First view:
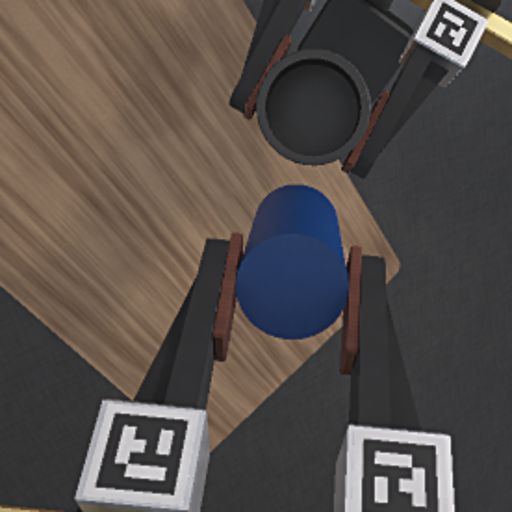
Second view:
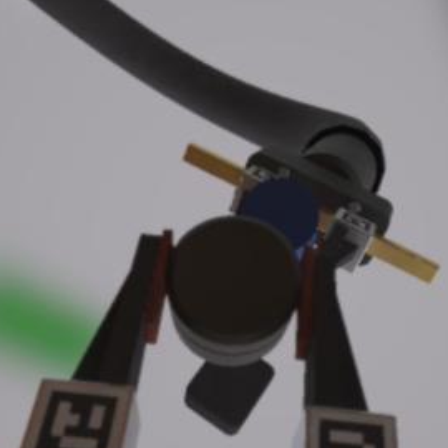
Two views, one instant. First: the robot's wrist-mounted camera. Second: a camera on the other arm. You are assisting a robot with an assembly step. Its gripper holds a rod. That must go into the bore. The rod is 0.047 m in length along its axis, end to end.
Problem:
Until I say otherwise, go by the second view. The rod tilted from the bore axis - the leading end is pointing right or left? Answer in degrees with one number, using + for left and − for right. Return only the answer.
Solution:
4
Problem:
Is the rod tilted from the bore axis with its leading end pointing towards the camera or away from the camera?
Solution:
towards
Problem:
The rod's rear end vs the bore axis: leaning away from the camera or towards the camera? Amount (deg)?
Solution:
9 degrees away
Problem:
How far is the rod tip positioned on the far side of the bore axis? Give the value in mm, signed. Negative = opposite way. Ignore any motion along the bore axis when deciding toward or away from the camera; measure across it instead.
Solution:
30.4
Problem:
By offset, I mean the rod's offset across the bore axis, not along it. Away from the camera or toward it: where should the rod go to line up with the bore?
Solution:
Toward it
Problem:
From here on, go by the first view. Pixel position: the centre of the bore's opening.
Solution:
(313, 107)
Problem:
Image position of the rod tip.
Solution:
(296, 225)
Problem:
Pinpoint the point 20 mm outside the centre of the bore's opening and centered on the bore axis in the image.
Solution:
(314, 100)
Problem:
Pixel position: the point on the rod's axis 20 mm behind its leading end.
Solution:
(294, 247)
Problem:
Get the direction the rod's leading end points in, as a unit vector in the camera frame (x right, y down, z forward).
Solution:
[0.00, -0.31, 0.95]
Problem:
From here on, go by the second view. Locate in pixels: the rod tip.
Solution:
(279, 215)
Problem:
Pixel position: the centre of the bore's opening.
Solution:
(231, 306)
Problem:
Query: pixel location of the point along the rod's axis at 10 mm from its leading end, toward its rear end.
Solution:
(279, 224)
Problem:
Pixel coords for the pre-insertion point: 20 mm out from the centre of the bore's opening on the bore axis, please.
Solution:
(228, 326)
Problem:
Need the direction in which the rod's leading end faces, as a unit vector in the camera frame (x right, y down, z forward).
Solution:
[-0.02, -0.24, -0.97]
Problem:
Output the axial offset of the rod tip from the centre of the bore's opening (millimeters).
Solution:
4.5
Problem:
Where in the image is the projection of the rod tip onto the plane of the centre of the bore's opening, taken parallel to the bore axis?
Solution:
(281, 208)
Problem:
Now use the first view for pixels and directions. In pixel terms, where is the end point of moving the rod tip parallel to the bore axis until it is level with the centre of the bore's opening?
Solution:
(296, 224)
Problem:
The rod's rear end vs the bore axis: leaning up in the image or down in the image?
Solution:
down
